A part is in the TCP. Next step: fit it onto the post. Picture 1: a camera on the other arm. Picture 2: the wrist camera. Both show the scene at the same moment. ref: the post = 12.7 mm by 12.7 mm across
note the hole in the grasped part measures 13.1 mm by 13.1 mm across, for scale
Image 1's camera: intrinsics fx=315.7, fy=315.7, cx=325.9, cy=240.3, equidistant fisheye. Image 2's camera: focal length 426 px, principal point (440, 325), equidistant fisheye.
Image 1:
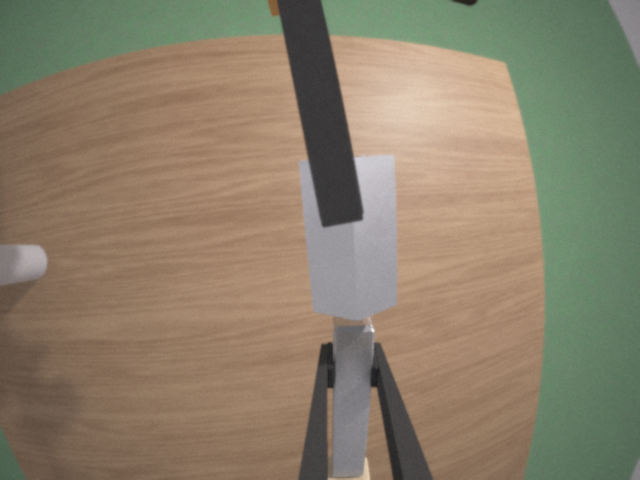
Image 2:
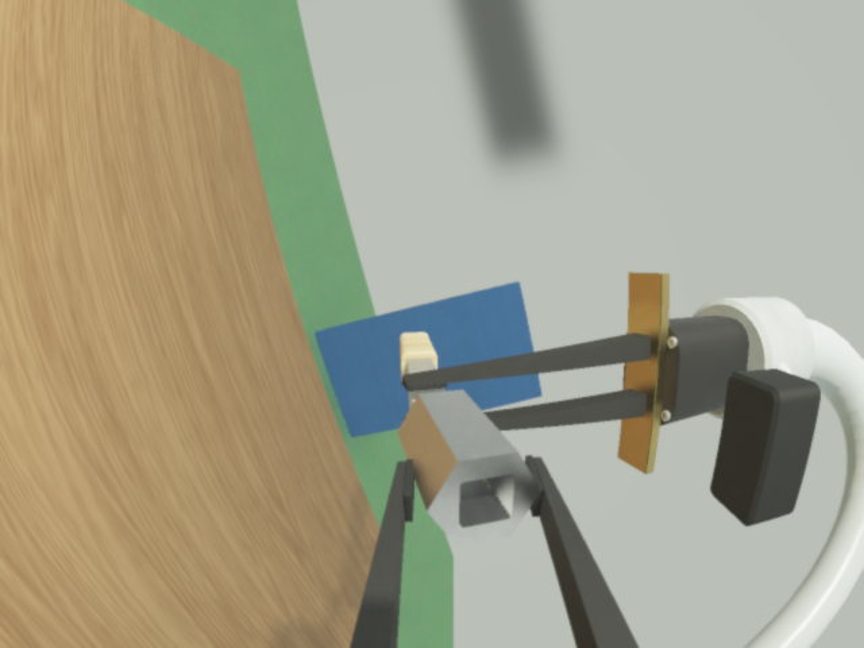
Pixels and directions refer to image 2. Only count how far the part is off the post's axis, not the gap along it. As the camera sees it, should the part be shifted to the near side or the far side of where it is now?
the near side
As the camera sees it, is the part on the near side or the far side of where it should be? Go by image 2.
the far side
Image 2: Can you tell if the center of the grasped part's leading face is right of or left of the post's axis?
right
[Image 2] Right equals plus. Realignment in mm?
-3 mm
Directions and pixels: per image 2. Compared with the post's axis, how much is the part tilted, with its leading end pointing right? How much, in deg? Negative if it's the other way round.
-7.4
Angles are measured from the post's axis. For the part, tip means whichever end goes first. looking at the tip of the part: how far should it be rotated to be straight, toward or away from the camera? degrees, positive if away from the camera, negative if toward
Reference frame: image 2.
+6.1°
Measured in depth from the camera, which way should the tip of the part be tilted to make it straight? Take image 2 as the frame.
Away from the camera
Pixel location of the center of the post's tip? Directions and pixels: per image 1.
(353, 319)
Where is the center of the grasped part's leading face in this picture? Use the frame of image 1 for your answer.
(353, 298)
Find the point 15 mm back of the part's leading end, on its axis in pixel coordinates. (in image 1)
(351, 252)
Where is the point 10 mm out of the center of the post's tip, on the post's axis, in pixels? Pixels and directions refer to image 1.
(353, 290)
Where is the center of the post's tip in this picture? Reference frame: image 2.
(430, 418)
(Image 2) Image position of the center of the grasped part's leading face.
(441, 427)
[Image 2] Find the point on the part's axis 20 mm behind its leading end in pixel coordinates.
(459, 457)
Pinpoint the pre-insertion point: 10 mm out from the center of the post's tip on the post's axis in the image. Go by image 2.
(432, 429)
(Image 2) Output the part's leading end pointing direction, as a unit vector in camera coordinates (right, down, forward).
[-0.25, -0.19, 0.95]
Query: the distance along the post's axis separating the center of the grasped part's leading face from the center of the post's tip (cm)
0.8
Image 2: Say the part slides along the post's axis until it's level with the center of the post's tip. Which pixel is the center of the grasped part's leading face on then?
(438, 418)
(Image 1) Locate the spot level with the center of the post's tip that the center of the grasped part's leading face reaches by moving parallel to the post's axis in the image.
(352, 323)
